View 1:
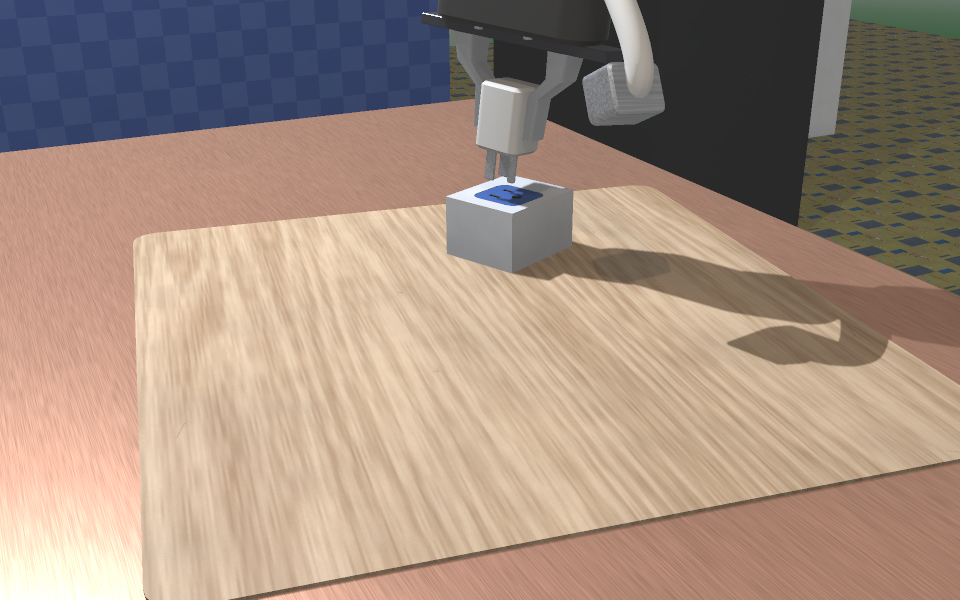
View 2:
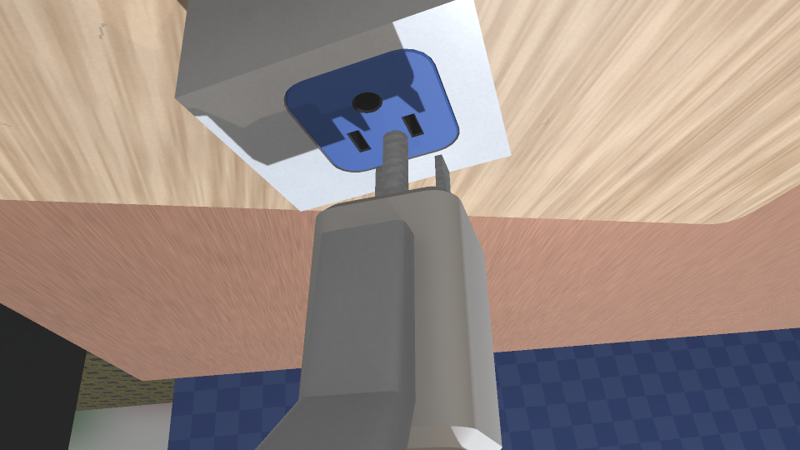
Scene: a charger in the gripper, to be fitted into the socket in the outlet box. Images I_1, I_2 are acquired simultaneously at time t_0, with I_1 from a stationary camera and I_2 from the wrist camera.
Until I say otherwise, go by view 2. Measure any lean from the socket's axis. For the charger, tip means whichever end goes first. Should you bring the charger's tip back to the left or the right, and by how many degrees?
The left, 6°
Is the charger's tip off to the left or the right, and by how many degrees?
The right, 6°
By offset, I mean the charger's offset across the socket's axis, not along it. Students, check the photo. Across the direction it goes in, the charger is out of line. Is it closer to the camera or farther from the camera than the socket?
Closer
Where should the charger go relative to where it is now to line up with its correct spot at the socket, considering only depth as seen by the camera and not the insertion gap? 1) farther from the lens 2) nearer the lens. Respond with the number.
1
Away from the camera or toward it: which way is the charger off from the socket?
toward
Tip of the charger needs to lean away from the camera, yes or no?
No
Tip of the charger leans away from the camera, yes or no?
Yes
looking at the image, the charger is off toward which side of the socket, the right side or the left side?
the right side
